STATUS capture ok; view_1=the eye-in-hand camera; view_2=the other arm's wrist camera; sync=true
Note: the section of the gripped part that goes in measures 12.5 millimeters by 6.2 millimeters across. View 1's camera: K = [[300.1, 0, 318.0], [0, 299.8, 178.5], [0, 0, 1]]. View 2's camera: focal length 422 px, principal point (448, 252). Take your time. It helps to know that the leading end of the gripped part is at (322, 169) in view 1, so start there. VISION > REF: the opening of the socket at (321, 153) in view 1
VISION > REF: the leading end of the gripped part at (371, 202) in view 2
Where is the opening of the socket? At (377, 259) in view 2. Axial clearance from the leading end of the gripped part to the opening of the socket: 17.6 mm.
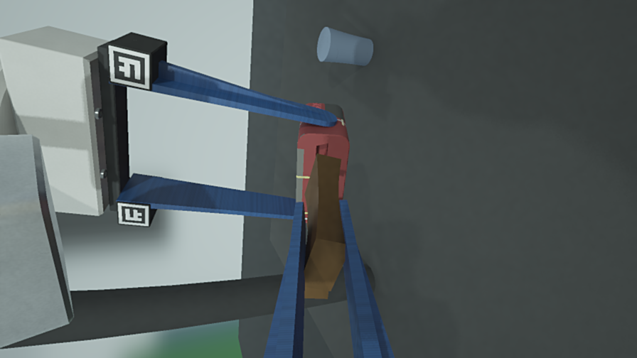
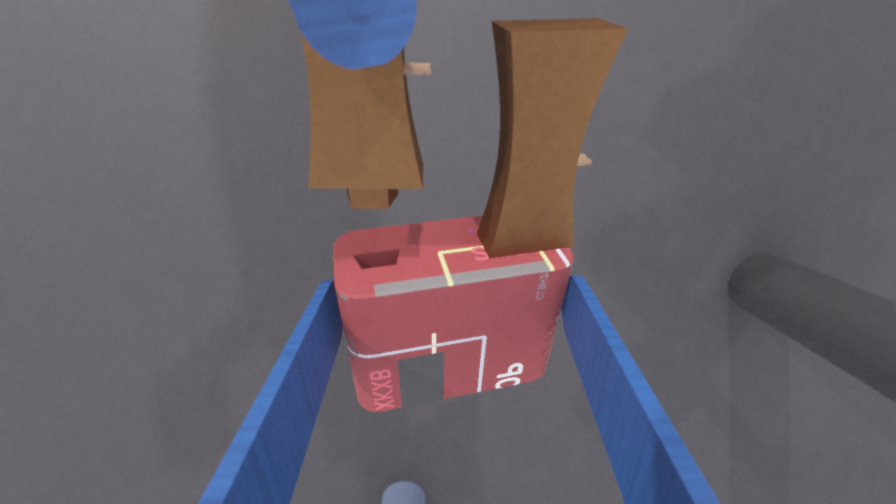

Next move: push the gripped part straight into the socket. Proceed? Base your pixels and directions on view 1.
Not yet. Twist the gripped part 11° counterclockwise, as seen from its rear end. Then slide it straight in.
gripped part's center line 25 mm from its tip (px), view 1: (322, 199)
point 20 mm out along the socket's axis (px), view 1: (322, 172)
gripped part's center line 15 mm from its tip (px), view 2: (365, 143)
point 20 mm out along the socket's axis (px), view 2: (370, 193)
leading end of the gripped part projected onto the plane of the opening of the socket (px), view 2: (377, 259)
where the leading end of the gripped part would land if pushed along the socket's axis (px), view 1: (321, 153)

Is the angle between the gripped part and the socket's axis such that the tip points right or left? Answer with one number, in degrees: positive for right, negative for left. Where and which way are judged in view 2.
-1
